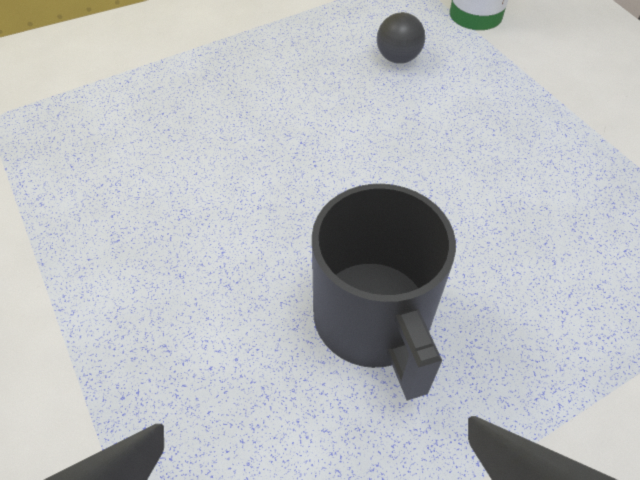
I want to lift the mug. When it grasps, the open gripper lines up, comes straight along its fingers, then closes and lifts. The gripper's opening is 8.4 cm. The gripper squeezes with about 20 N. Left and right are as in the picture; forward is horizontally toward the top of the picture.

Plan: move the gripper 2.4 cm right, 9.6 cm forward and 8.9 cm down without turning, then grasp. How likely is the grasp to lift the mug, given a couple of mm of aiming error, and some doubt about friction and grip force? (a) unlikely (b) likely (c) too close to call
c

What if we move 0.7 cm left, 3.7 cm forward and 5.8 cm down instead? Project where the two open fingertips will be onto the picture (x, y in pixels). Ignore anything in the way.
[192, 384] and [404, 379]

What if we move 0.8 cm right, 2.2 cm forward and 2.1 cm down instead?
[213, 389] and [468, 383]
